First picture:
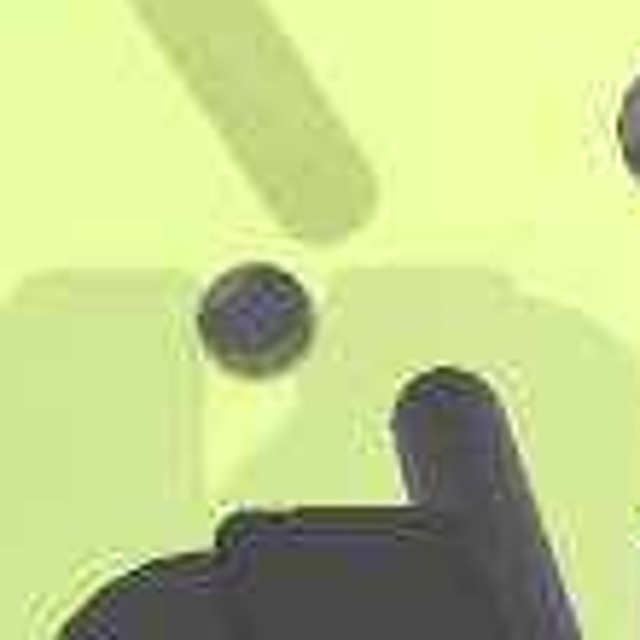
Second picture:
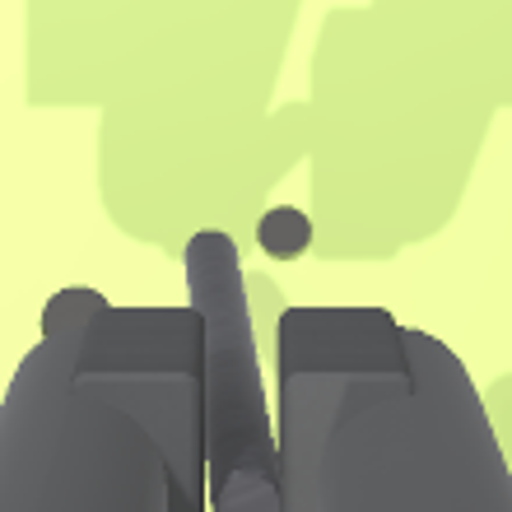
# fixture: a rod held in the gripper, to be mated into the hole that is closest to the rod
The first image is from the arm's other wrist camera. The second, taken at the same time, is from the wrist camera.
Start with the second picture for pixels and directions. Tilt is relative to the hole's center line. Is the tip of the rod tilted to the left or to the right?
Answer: The tip is tilted to the left.
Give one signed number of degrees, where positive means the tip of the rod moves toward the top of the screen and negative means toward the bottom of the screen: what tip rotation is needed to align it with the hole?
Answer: -6
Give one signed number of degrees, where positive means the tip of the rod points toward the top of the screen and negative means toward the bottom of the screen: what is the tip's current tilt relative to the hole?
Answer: 6
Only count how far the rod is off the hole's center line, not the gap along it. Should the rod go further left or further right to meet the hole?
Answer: right
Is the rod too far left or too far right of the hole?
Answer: left
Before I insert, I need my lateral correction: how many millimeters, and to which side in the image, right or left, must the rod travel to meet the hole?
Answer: 7.7 mm, right
